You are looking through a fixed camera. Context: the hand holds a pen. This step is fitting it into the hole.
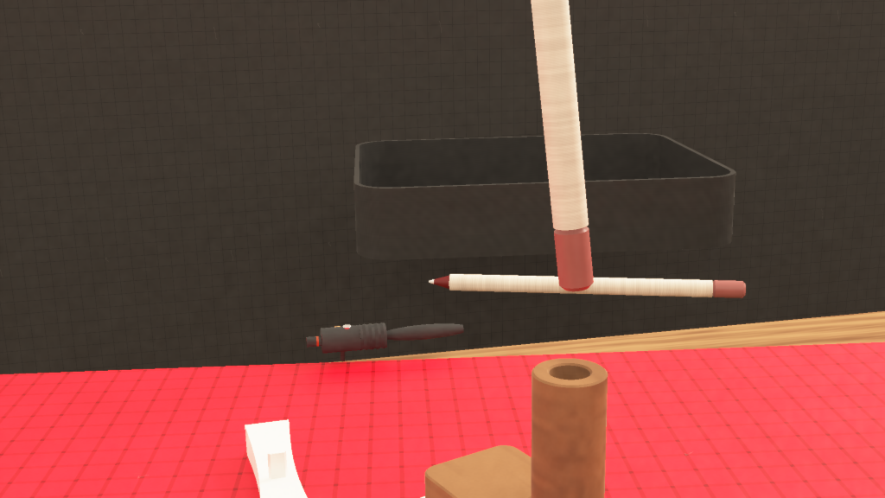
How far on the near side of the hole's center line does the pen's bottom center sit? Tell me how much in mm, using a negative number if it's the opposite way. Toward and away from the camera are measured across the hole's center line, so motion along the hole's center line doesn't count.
-5
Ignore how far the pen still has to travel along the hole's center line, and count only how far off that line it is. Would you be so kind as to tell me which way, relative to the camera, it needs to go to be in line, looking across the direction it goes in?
Toward the camera
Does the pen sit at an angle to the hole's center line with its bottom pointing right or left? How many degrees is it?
6 deg right
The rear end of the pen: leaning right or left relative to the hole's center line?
left
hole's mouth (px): (569, 371)
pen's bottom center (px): (576, 287)
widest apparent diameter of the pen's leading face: 25 px
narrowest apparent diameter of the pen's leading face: 8 px
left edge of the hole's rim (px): (548, 370)
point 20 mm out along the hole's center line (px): (570, 280)
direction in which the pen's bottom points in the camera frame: [0.12, 0.96, 0.25]
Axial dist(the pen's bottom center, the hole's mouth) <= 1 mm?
no
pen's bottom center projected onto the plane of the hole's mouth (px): (575, 362)
